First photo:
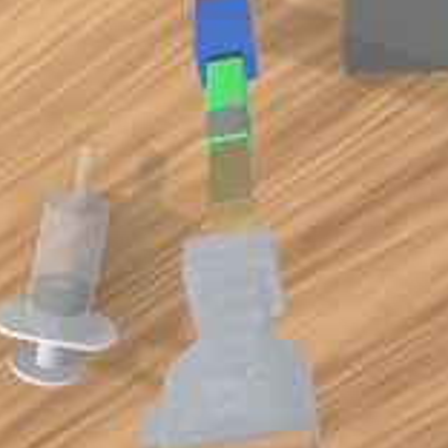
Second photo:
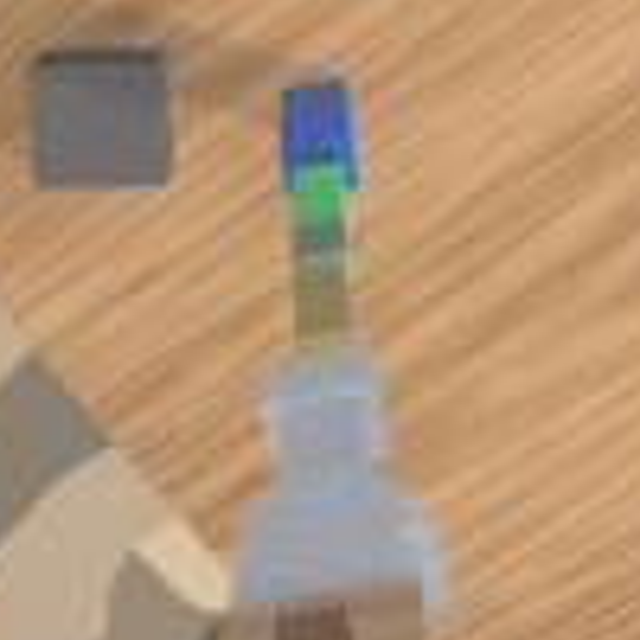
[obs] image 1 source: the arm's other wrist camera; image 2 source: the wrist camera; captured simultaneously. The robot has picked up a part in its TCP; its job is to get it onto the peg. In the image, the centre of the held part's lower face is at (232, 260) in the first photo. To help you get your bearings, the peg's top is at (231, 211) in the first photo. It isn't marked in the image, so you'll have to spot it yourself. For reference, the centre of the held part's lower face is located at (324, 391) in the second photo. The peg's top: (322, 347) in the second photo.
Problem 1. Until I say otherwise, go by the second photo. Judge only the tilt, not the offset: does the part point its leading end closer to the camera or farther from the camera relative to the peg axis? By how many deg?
0 degrees
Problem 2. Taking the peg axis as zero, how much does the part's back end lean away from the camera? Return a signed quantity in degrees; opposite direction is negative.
0
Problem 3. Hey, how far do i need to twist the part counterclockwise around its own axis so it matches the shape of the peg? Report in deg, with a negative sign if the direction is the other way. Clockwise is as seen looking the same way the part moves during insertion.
0
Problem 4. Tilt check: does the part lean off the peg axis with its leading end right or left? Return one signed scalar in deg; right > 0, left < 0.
0
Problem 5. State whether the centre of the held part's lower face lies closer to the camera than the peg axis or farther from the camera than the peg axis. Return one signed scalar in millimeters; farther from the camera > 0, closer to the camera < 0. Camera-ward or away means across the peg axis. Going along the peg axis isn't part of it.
-1.2
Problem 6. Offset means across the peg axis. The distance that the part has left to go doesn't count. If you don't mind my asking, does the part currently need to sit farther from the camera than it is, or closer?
farther
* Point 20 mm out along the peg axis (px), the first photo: (233, 257)
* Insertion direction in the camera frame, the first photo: [-0.02, -0.34, 0.94]
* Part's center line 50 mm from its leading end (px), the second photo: (328, 574)
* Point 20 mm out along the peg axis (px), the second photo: (324, 403)
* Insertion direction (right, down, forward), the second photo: [-0.01, -0.30, 0.95]
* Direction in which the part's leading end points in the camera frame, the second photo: [-0.01, -0.30, 0.95]
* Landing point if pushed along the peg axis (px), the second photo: (323, 340)
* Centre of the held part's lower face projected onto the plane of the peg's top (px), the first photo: (231, 217)
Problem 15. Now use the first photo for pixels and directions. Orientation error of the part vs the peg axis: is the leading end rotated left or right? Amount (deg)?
0 degrees
